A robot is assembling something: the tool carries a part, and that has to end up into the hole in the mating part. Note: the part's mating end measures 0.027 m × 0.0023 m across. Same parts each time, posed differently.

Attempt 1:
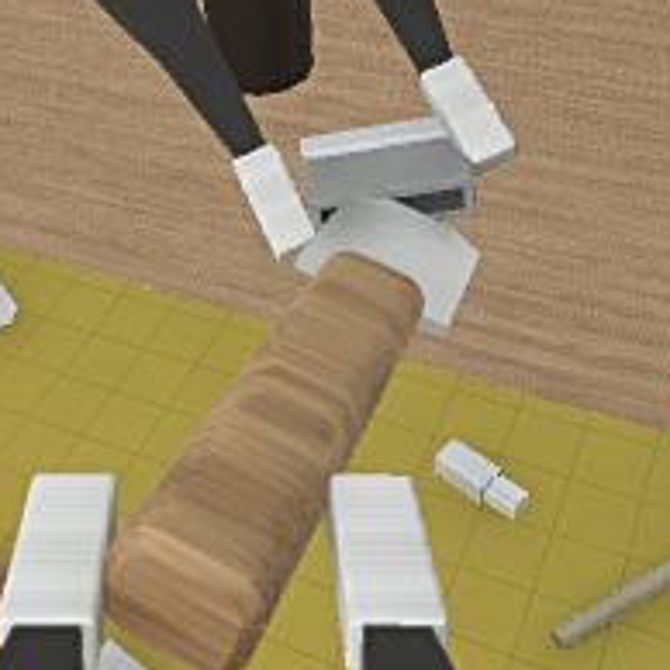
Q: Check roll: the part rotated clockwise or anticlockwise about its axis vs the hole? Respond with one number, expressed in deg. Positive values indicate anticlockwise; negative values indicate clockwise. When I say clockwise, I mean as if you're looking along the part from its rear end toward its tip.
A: -30
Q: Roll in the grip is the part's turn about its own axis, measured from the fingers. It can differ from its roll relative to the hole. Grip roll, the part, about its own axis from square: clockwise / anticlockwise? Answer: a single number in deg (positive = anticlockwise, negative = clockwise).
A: -19
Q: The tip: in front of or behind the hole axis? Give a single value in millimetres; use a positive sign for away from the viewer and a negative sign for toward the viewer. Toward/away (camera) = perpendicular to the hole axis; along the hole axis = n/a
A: -1.4
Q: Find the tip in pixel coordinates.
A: (419, 215)

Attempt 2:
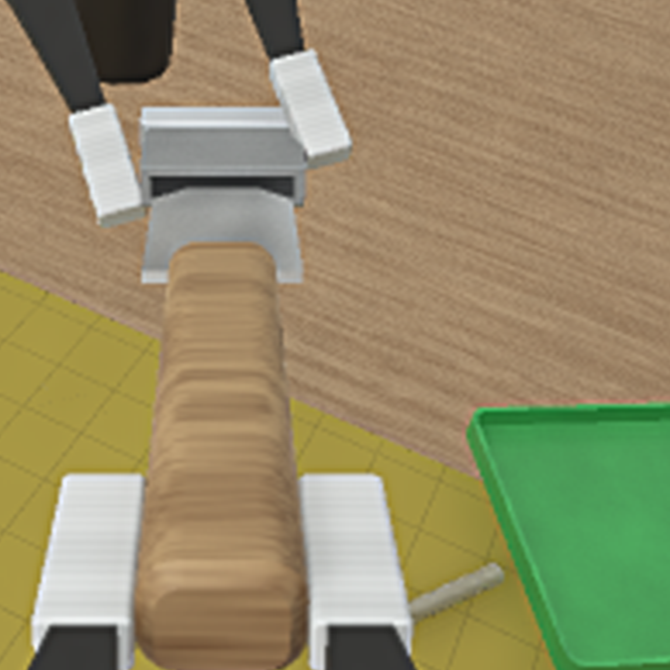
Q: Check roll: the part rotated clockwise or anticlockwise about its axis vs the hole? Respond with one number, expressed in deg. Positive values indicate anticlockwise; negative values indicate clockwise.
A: 0
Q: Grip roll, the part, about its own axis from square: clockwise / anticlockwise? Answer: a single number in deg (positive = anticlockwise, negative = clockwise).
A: 0
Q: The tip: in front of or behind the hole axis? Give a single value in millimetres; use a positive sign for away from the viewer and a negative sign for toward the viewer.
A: 0.0
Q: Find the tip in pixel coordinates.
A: (222, 190)

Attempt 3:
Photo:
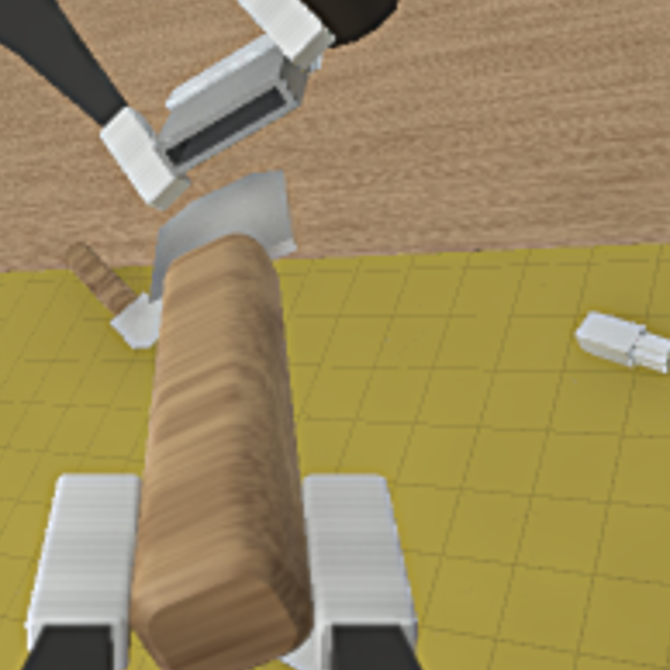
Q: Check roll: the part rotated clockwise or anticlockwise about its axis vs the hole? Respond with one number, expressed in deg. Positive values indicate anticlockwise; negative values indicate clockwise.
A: -7
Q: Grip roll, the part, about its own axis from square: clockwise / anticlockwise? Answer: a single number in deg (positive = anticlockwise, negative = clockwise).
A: 27
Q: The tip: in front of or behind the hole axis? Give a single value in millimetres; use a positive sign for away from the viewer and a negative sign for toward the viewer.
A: 3.6
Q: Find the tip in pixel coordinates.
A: (222, 190)

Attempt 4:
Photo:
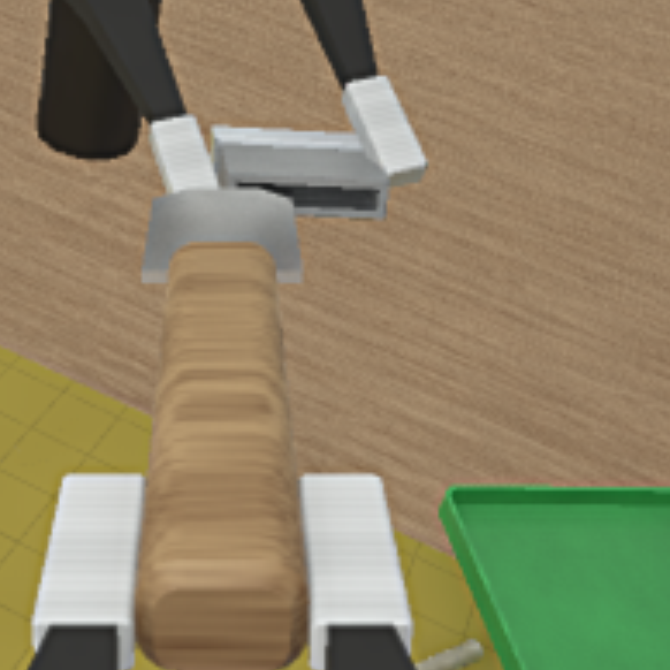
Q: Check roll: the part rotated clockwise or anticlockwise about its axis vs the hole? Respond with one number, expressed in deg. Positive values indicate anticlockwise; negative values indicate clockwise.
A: 4
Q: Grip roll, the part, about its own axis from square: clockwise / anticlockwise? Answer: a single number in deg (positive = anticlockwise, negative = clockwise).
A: 0
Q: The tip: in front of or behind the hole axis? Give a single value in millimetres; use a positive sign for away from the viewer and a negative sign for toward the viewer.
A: -8.2
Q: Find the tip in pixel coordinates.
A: (222, 190)

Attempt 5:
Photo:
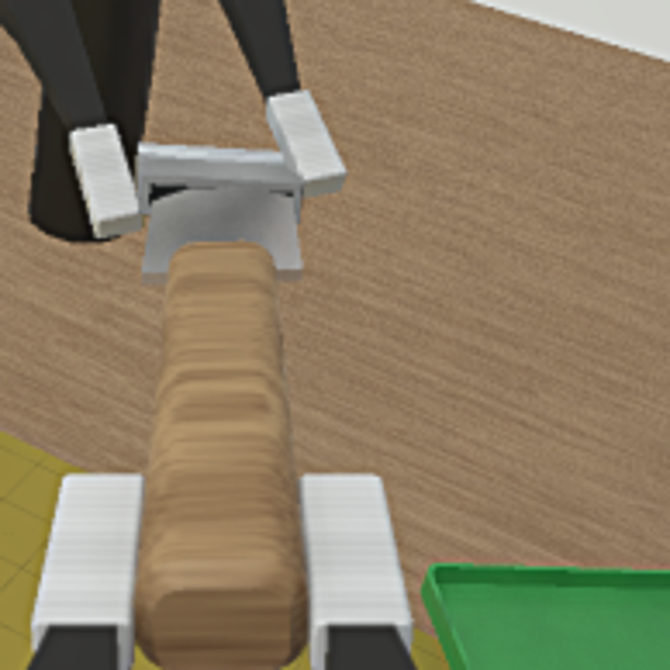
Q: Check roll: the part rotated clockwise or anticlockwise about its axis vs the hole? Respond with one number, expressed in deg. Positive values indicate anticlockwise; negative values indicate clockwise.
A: 6
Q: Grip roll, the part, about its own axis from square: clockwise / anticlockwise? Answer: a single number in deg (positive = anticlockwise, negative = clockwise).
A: 2
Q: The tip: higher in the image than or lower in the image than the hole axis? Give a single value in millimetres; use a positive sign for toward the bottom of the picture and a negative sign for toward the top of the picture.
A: -2.6
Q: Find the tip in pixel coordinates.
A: (222, 190)

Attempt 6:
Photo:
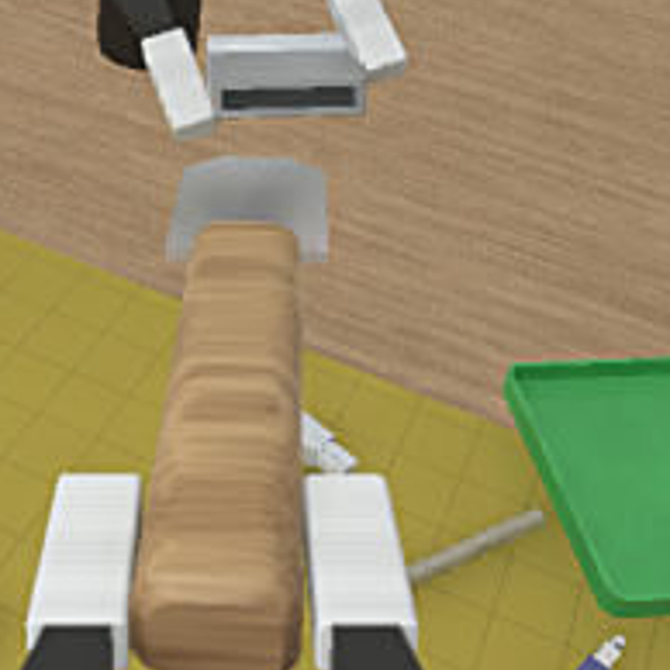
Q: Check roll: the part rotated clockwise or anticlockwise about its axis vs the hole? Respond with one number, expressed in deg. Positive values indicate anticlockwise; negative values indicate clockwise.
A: -2
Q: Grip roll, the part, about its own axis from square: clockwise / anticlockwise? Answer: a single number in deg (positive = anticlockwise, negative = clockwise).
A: 0
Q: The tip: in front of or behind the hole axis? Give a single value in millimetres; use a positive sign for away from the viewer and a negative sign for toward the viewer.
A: 3.8
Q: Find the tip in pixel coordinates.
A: (254, 159)

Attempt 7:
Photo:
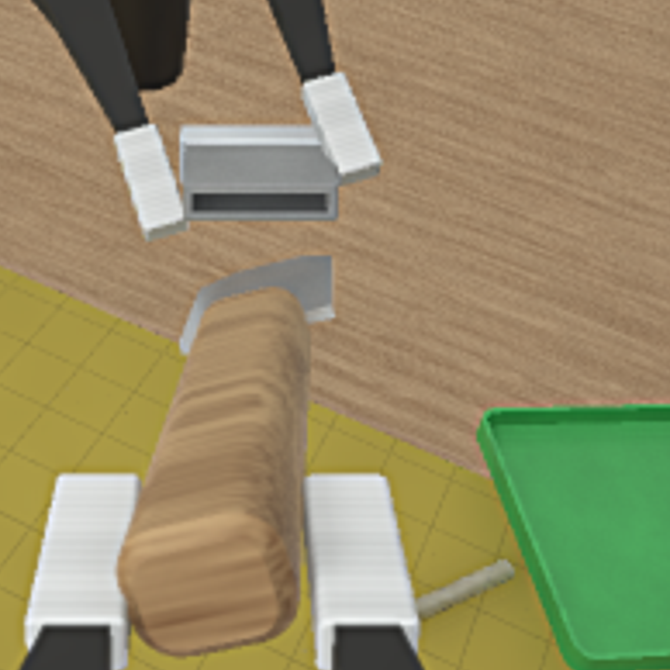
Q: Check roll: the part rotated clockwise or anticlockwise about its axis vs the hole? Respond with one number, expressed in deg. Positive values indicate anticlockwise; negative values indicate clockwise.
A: 17
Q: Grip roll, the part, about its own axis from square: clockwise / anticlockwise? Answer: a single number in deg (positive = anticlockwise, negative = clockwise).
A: 16
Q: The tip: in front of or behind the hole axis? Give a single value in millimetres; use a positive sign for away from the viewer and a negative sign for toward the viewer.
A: 7.7
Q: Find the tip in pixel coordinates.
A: (268, 266)

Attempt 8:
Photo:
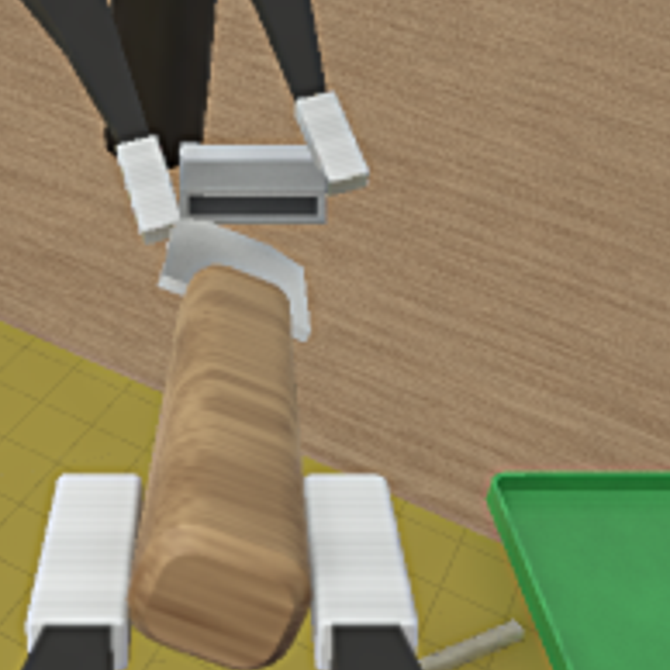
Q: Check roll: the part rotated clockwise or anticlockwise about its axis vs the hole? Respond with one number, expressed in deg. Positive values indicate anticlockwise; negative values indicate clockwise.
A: -22
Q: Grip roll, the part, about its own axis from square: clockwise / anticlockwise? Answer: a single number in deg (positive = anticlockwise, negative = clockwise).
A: -22
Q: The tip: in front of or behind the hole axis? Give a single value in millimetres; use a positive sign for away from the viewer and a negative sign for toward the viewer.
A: -1.7
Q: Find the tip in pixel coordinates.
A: (238, 236)
